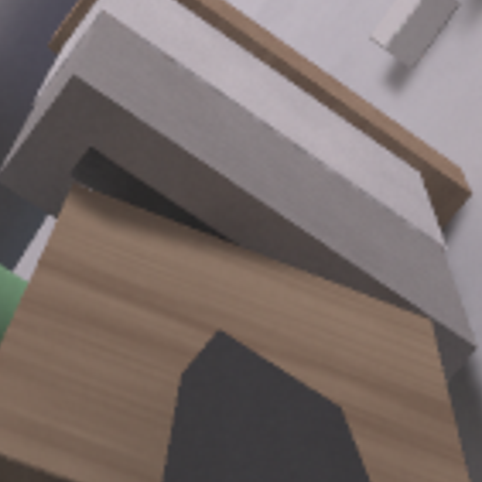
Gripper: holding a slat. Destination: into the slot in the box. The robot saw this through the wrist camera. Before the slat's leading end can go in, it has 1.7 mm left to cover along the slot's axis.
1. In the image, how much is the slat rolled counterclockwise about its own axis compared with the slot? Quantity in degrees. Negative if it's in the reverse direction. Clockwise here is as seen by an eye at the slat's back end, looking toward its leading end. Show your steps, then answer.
Across its leading end, its midline runs from x=69, y=193 to x=424, y=330
Matched to the slot, that would run from x=91, y=154 to x=399, y=366
So it's rolled about 15° counterclockwise
=> +15

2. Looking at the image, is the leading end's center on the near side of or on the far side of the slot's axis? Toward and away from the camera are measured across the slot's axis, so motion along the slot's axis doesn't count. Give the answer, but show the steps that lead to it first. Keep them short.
Leading end at x=249, y=262, slot at x=240, y=267
Gap along the axis ≈ 1.7 mm
Pushed straight in, it lands at x=249, y=256
Its miss has a component of 11.1 px to the near side
Scale that way ≈ 6.24 px/mm
Offset = 11.1 / 6.24 = 1.8 mm
=> Near side

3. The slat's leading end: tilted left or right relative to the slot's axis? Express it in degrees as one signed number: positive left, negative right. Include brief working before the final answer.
Leading end at x=249, y=262
10 mm back along its center line: x=246, y=302
If it were straight, that would be at x=249, y=302
The difference has a component of 2.5 px left
At about 7.58 px/mm, that's 2.5 / 7.58 = 0.3 mm
Its back end leans asin(0.3 / 10) = 2° that way, so its leading end points right
=> -2
